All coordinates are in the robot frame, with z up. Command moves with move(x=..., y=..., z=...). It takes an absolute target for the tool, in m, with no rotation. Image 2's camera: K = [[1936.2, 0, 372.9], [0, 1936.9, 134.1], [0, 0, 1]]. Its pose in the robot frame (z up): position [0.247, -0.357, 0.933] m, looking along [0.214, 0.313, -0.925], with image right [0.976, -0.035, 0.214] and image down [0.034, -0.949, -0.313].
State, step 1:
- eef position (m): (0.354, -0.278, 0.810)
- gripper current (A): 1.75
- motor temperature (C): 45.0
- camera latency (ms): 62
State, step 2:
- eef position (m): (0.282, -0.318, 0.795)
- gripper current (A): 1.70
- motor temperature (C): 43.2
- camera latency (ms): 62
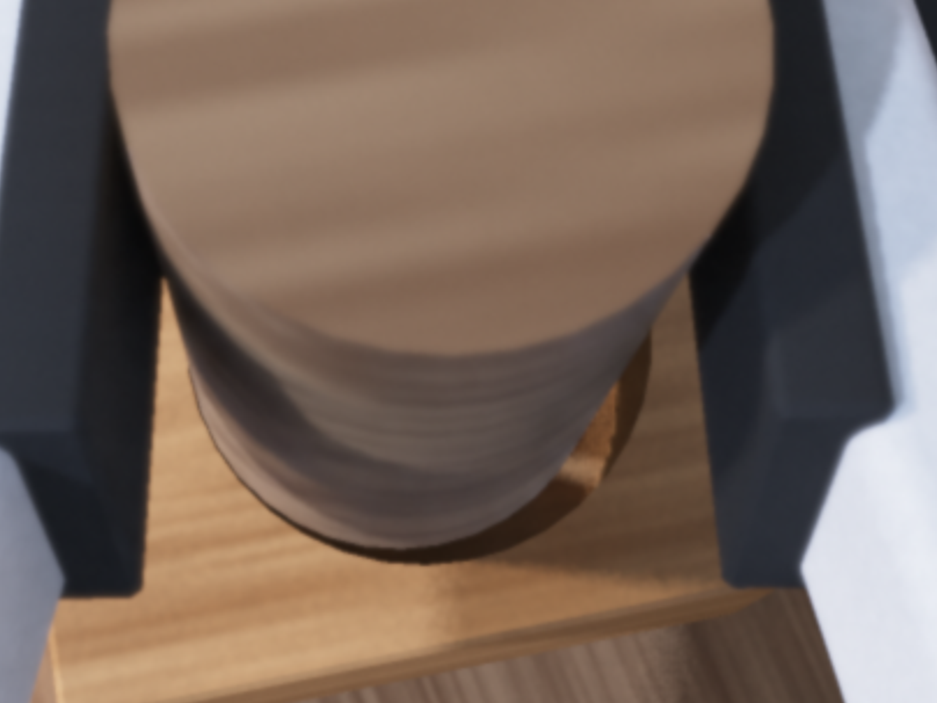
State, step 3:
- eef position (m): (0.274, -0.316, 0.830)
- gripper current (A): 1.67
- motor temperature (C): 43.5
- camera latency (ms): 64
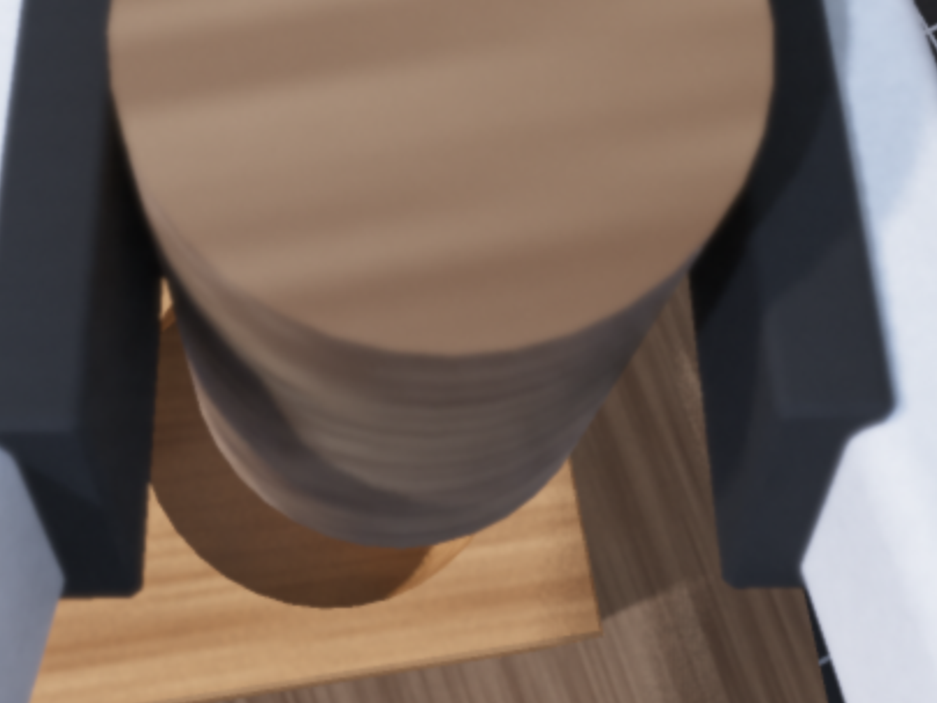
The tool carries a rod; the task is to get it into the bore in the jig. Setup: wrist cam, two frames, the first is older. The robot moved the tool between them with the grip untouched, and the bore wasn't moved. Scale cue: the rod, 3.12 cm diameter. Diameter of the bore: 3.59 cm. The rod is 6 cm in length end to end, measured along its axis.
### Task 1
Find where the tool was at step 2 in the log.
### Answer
(0.282, -0.318, 0.795)

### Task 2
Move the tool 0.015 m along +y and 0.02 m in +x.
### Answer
move(x=0.294, y=-0.301, z=0.830)
